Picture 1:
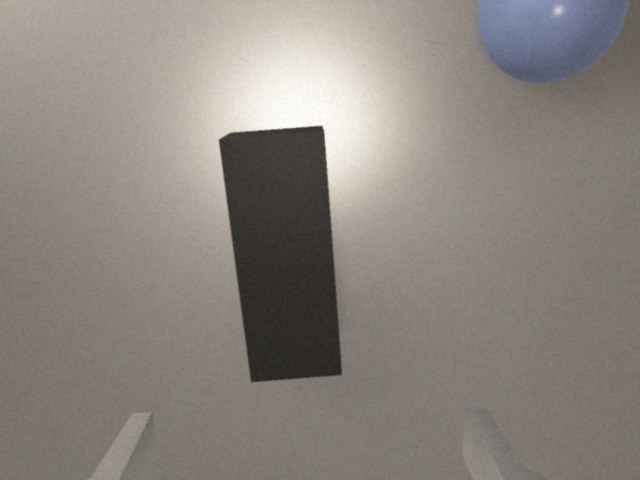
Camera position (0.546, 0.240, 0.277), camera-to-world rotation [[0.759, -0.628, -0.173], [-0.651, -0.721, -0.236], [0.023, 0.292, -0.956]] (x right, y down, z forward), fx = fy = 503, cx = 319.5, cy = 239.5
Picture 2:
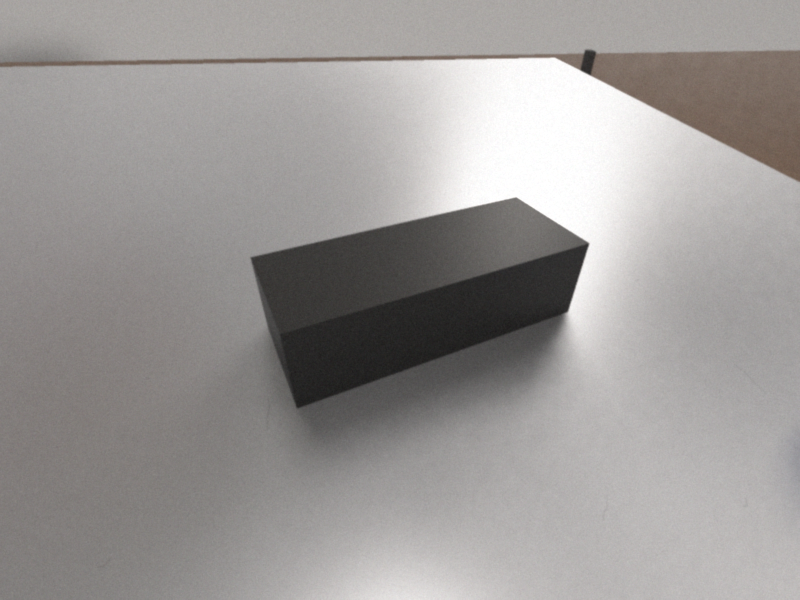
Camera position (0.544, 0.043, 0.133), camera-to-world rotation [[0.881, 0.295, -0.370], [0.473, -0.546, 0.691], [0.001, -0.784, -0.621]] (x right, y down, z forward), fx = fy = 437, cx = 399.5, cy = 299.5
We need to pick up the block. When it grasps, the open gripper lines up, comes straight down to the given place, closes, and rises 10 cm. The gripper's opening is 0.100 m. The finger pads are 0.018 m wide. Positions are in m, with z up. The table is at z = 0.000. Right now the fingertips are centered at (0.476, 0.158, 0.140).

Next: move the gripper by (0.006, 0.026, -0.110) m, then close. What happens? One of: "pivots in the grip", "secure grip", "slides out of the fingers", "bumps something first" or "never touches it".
secure grip

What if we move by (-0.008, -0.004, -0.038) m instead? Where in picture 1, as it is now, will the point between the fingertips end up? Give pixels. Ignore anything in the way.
(302, 388)

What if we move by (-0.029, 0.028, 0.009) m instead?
(178, 448)

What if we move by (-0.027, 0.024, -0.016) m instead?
(207, 402)

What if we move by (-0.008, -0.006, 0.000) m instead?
(305, 459)

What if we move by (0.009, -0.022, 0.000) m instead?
(372, 459)

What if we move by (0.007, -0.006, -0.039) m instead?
(333, 367)
